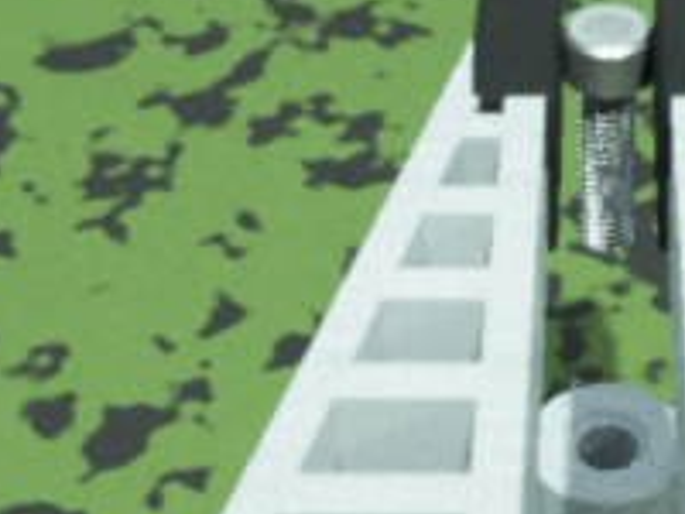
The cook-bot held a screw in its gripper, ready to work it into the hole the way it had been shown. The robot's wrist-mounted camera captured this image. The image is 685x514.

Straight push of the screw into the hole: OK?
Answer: Yes. It's lined up and straight, so push it straight in.
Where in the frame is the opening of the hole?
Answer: (608, 439)
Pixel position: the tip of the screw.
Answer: (607, 236)
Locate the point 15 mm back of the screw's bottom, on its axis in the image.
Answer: (607, 123)
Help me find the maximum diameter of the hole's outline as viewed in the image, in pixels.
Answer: 62
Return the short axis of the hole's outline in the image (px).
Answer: 46
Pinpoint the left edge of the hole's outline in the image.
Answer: (576, 439)
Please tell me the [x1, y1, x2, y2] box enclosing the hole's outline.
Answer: [576, 417, 639, 462]
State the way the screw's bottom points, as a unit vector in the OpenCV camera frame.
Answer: [0.00, 0.85, 0.53]
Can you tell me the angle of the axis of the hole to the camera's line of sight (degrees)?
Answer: 44
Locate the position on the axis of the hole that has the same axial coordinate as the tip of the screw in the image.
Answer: (608, 233)
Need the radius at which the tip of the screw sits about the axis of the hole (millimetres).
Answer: 0.5
